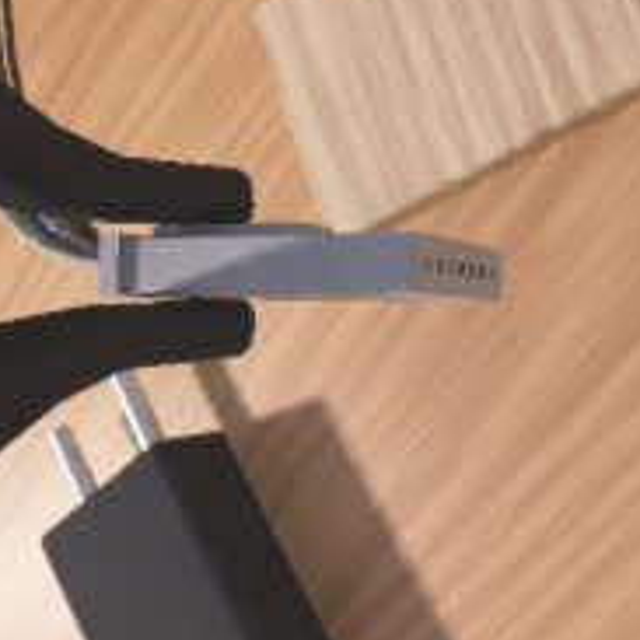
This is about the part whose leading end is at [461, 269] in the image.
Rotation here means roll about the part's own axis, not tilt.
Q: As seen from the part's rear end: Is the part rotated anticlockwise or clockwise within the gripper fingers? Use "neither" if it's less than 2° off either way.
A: Anticlockwise

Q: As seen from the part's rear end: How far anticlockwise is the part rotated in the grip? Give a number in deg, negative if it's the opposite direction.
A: +4

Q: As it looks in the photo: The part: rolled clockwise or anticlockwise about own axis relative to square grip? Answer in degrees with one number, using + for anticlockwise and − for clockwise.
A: -4

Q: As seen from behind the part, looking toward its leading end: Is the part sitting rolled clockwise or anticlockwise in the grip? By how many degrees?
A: Anticlockwise, 4°
